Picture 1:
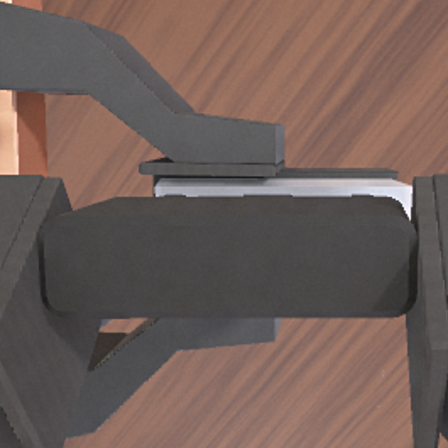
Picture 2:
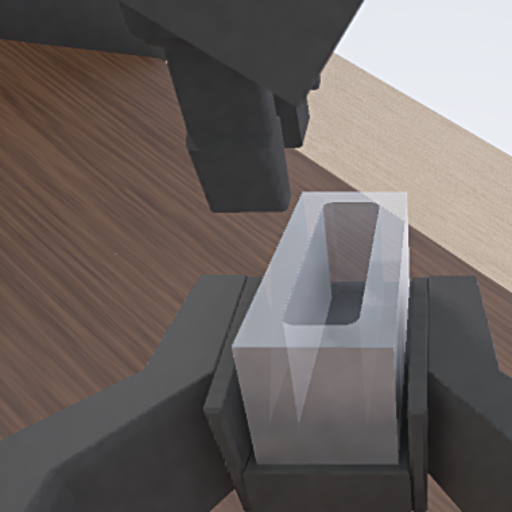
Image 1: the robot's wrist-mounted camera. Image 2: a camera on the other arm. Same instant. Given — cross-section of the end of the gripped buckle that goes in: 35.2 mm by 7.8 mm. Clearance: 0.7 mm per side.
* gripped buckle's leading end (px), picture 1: [268, 220]
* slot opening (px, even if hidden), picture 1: [288, 237]
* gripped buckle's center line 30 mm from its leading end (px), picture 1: [239, 254]
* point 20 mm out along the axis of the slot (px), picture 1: [302, 258]
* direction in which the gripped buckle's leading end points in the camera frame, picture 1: [0.00, -0.13, 0.99]
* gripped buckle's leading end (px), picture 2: [273, 135]
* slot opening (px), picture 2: [338, 253]
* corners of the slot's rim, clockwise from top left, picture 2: [324, 202], [380, 202], [358, 325], [278, 325]
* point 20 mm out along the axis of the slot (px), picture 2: [325, 107]
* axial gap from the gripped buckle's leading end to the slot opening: 18 mm
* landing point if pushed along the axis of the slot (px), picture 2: [292, 269]
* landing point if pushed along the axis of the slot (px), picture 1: [260, 206]
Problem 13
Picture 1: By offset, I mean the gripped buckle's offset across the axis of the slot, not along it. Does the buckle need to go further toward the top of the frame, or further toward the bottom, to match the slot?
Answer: Further toward the bottom
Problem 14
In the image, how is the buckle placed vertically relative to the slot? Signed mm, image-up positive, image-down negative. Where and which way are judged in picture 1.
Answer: +6 mm
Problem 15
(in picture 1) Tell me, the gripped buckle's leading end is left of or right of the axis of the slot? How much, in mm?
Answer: left, 5 mm
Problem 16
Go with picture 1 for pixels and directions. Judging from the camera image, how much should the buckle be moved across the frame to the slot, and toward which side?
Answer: 5 mm toward the right
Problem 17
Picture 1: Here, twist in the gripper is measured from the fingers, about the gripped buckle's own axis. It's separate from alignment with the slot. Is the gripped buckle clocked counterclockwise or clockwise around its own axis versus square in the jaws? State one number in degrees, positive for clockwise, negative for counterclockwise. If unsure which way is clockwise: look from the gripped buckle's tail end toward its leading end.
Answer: 0
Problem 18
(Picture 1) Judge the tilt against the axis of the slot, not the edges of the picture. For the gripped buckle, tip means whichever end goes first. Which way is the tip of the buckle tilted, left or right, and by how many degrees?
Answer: Right, 11 degrees
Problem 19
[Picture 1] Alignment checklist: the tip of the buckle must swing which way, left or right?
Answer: left
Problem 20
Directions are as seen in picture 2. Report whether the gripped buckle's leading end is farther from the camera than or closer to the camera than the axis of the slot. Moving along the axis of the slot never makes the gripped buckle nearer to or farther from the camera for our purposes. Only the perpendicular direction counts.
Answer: closer
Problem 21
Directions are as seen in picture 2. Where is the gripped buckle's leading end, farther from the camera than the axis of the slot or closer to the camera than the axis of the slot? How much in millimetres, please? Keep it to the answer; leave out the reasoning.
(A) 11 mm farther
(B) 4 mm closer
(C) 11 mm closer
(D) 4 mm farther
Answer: B
